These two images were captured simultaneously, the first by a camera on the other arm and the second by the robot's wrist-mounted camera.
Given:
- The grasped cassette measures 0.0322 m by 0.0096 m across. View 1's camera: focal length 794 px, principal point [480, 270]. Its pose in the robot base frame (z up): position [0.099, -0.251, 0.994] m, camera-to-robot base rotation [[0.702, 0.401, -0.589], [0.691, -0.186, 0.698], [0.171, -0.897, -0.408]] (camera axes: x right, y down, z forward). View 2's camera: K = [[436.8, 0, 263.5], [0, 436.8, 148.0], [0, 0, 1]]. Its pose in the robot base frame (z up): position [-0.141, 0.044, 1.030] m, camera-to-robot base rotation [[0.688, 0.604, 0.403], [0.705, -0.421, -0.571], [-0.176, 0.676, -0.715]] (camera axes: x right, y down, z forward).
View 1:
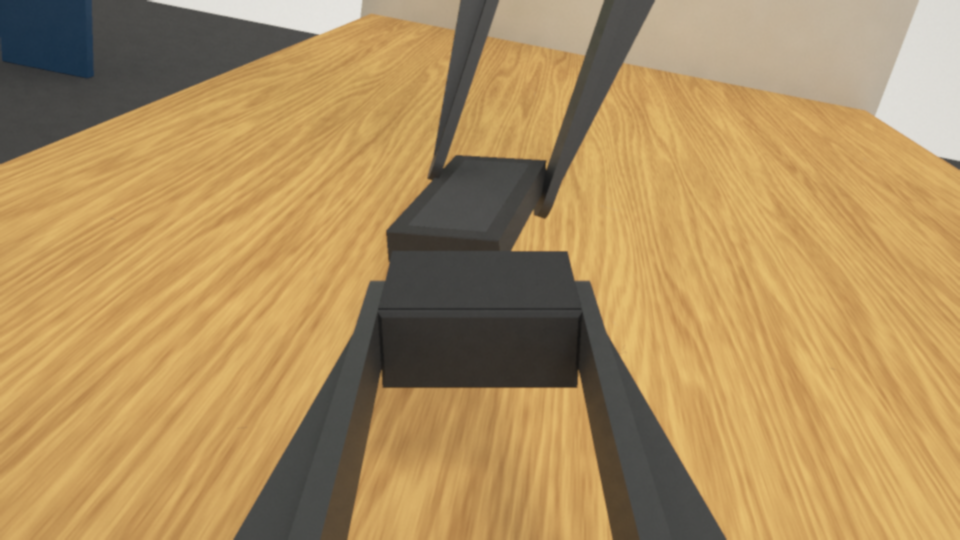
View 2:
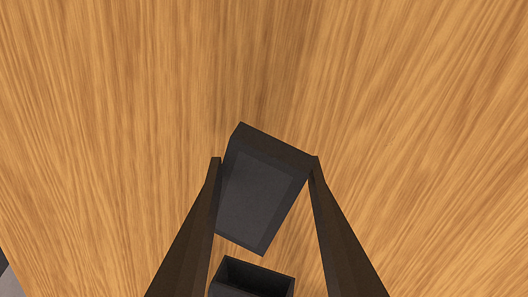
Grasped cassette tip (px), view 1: [441, 251]

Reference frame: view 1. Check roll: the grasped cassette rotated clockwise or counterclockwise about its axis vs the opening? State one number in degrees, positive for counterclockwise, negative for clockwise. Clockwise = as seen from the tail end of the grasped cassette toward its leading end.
-1

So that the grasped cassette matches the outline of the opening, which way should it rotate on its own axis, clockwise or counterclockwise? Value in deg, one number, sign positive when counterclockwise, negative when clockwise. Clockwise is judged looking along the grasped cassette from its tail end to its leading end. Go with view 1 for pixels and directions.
1
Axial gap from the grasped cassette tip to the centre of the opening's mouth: 29.7 mm

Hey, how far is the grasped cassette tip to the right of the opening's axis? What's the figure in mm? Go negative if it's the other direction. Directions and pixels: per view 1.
-10.1

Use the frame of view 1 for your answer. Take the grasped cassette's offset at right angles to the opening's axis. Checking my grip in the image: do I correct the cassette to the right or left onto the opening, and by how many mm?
Right, 10.1 mm
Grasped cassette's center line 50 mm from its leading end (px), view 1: [487, 189]
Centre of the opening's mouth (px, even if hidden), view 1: [480, 284]

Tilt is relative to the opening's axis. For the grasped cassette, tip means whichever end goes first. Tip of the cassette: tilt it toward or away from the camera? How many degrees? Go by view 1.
Toward, 2°

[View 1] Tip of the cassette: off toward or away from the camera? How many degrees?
Away, 2°
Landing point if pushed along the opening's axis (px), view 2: [238, 266]
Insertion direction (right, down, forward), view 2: [-0.01, 0.71, 0.70]
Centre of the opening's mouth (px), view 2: [253, 280]
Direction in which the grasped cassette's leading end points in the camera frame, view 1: [-0.25, 0.43, -0.87]
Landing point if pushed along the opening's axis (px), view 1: [436, 302]
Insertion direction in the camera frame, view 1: [0.00, 0.43, -0.90]
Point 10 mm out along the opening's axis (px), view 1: [480, 266]

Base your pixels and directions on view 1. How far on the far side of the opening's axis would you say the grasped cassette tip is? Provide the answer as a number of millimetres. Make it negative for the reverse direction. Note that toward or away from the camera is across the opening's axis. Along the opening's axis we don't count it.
5.4
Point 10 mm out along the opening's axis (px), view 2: [253, 270]

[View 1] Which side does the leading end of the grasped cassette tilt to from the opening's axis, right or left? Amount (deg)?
Left, 15°
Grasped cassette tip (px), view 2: [236, 234]

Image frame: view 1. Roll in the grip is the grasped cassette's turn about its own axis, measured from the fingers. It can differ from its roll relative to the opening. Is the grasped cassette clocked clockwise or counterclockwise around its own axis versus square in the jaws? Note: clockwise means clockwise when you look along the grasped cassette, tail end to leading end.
Clockwise

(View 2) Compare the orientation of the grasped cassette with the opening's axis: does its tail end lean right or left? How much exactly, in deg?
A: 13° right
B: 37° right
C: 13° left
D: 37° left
A

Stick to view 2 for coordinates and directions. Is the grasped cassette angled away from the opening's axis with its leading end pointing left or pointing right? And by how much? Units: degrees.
Left, 13°

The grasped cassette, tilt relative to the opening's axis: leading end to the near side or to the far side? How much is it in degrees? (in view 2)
Far side, 7°

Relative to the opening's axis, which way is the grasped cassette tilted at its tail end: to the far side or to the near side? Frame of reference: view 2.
Near side

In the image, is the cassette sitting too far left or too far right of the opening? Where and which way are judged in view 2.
Left

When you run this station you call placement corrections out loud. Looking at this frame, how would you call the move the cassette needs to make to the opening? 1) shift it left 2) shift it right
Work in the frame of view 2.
2
